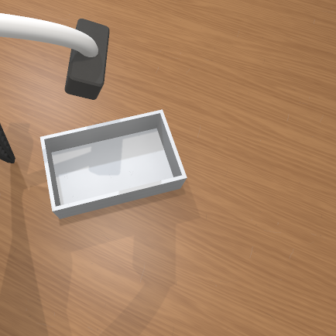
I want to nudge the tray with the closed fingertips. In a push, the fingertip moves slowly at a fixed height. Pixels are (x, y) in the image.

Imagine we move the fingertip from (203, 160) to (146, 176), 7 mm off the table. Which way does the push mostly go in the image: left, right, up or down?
left

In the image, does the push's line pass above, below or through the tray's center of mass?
Below it

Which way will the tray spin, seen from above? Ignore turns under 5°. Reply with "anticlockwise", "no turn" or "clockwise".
clockwise
